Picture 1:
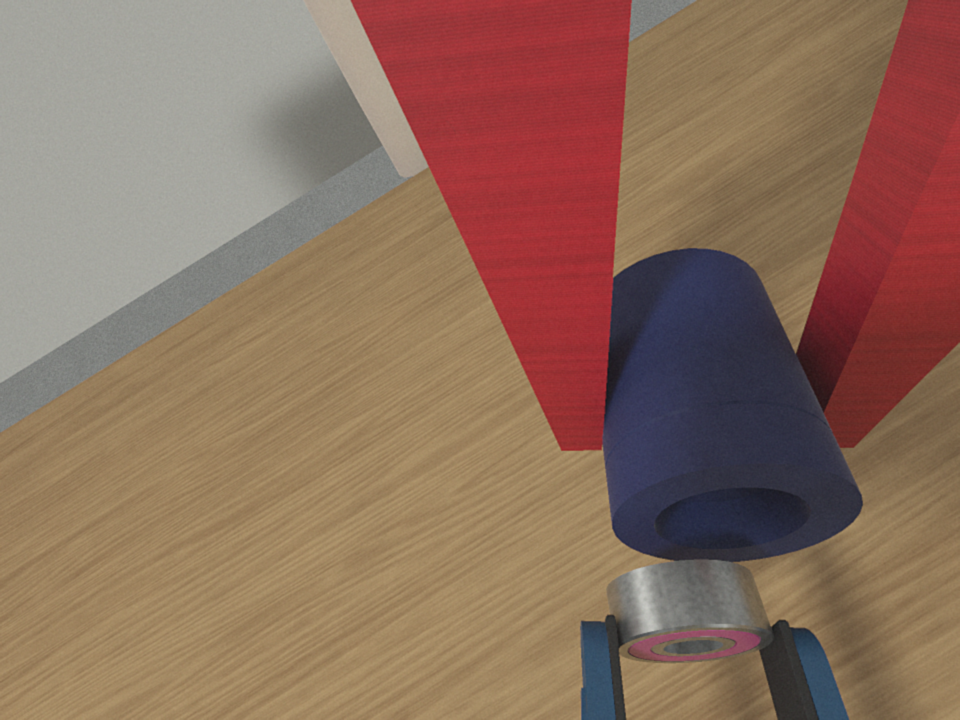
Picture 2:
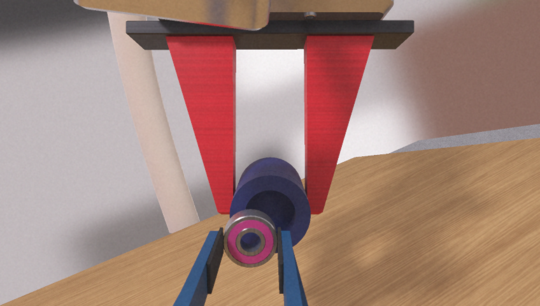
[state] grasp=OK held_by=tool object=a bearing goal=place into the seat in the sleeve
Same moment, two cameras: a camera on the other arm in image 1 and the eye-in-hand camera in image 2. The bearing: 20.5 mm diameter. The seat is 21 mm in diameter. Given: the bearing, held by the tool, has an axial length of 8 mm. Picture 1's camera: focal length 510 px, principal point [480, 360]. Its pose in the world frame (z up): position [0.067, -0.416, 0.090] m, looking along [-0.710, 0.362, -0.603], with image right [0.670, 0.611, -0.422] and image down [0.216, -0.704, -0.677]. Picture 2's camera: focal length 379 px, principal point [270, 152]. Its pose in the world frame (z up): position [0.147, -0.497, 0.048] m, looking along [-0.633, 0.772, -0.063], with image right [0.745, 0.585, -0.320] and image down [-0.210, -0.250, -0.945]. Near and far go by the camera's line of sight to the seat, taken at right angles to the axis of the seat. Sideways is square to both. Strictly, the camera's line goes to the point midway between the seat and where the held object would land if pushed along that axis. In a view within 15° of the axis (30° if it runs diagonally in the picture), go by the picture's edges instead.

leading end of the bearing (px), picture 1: [677, 585]
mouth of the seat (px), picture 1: [729, 521]
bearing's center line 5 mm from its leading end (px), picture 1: [686, 623]
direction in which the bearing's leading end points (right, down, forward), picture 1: [-0.01, -0.75, 0.66]
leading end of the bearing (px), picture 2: [250, 234]
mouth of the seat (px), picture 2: [270, 215]
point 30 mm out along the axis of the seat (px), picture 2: [270, 244]
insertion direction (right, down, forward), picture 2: [0.00, -0.16, 0.99]
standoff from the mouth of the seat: 0.7 cm
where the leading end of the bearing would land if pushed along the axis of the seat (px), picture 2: [251, 227]
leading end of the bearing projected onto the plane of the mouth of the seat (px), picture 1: [667, 535]
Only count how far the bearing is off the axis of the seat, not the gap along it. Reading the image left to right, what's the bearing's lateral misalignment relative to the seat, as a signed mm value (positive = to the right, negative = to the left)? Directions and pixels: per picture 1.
-9 mm
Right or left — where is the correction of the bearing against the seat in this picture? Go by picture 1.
Right
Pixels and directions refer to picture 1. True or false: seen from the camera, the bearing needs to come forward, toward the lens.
True
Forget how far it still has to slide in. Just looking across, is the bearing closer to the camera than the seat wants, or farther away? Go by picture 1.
farther away
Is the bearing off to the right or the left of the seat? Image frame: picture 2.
It's off to the left.
